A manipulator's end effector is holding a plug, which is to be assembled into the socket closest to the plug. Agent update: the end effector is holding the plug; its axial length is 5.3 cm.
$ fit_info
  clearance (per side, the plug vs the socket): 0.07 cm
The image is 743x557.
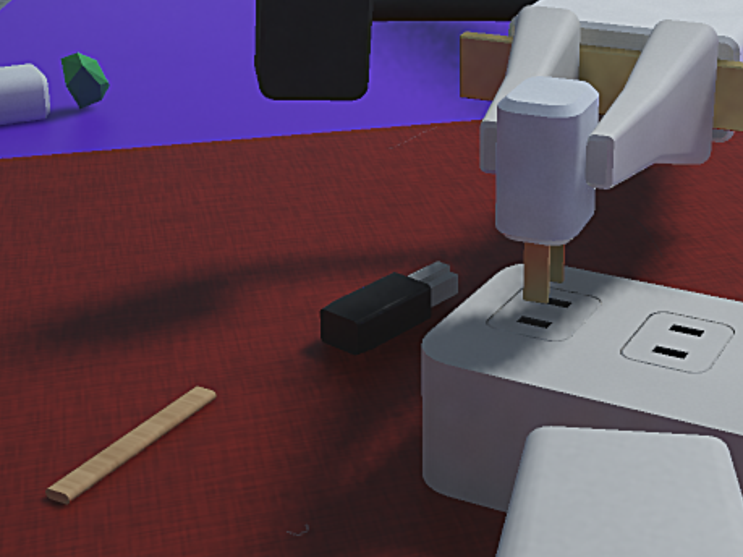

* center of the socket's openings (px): (545, 312)
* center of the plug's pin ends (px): (543, 291)
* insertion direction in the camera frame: [-0.04, 0.95, 0.32]
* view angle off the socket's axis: 64 deg
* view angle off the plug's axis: 64 deg
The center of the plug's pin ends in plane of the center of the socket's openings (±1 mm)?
no
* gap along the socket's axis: 0.6 cm
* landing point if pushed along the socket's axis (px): (543, 313)
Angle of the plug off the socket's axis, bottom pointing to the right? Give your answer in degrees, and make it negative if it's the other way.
0
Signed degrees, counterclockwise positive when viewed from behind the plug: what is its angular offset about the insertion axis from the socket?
+6
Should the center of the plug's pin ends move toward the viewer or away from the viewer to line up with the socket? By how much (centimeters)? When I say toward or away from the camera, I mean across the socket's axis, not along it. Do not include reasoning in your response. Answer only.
away, 0.1 cm
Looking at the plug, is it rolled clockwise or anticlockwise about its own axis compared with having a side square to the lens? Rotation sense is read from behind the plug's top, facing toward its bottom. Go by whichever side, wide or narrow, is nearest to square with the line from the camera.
clockwise
